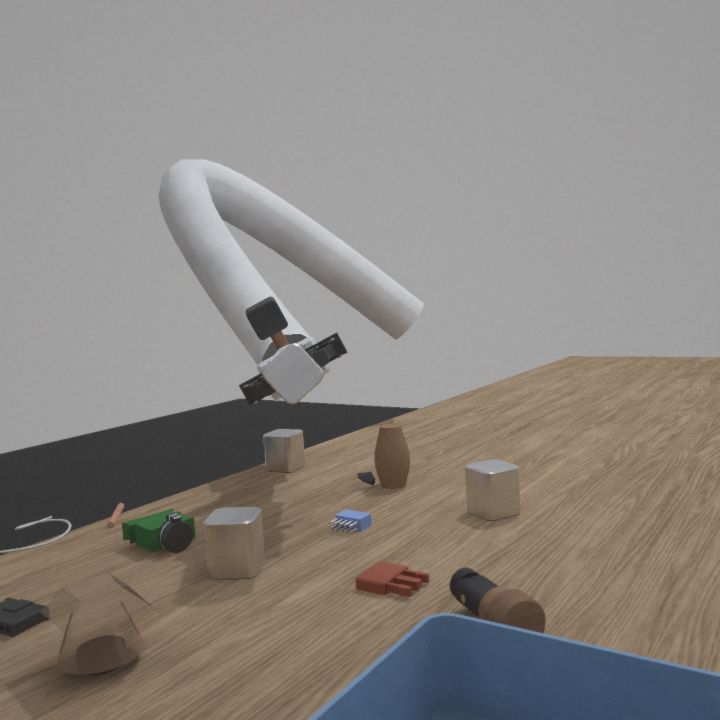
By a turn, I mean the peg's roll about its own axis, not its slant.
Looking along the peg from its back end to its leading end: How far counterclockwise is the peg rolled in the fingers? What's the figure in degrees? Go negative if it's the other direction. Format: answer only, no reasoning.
-14
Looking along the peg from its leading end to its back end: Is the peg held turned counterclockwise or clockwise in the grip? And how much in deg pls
counterclockwise, 14°
